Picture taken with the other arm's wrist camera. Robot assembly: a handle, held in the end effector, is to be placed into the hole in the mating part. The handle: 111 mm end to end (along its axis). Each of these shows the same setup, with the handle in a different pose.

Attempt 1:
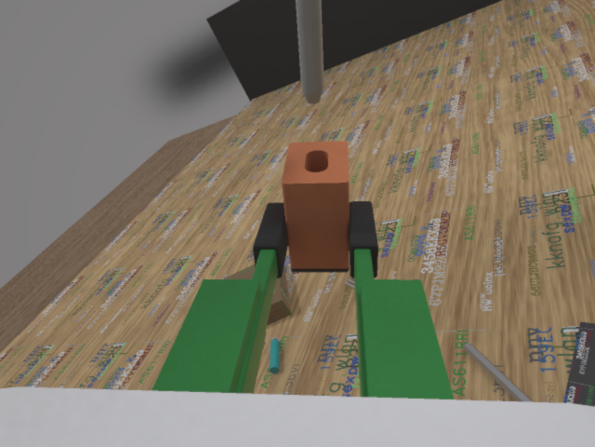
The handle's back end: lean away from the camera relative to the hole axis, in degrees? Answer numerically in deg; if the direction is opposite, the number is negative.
0

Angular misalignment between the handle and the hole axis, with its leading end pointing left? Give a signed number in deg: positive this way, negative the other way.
0

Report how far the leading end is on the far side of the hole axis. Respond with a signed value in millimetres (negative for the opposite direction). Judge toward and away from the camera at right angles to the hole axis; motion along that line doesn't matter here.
0.0

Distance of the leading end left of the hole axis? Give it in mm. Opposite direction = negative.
0.0
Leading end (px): (313, 98)
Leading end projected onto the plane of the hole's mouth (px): (316, 160)
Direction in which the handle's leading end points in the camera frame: [0.07, 0.80, 0.59]

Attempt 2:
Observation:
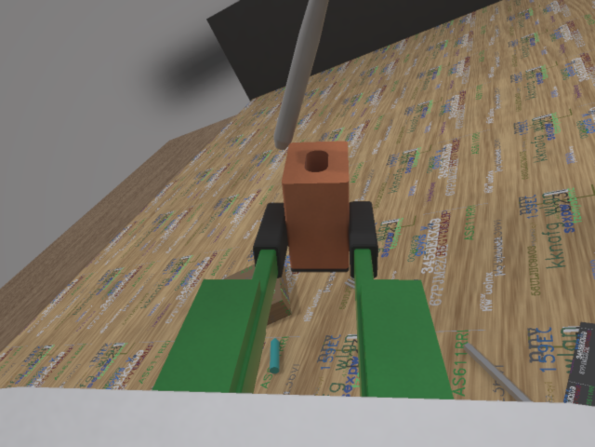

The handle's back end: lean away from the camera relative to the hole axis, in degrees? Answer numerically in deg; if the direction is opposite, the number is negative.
3

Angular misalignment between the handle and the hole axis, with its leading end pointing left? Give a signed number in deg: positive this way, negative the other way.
19

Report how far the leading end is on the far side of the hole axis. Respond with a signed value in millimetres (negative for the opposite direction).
6.7

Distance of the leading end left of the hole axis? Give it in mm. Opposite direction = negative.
11.8
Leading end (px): (281, 145)
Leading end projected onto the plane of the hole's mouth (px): (282, 154)
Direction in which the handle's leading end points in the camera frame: [-0.26, 0.81, 0.52]
